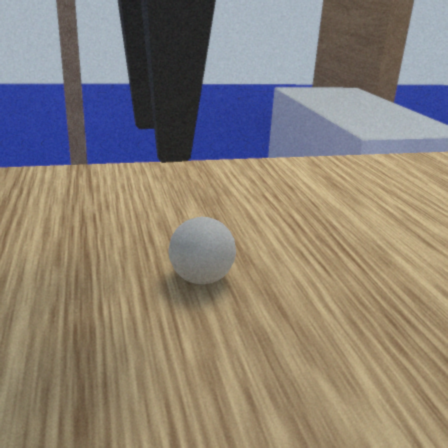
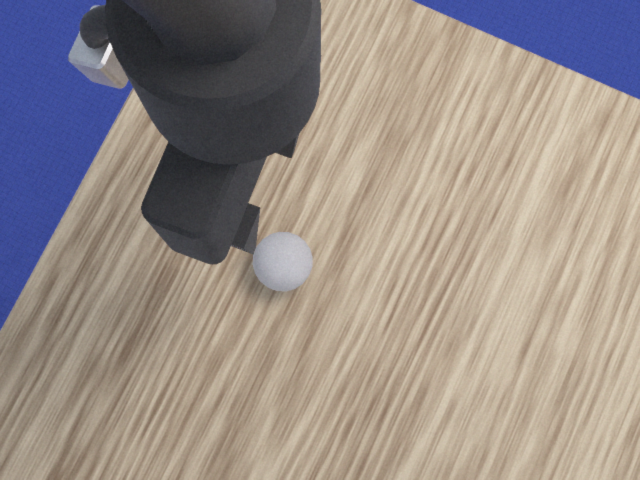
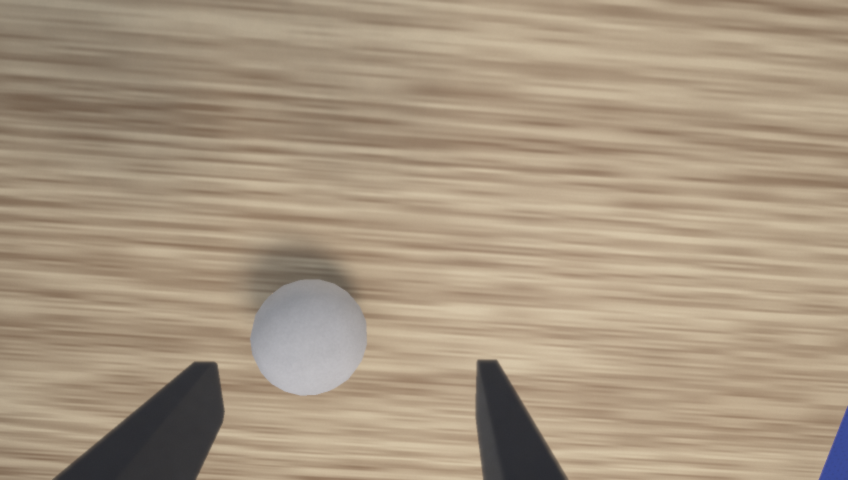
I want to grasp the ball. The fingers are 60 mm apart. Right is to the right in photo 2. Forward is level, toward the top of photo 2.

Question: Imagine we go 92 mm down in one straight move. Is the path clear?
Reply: No
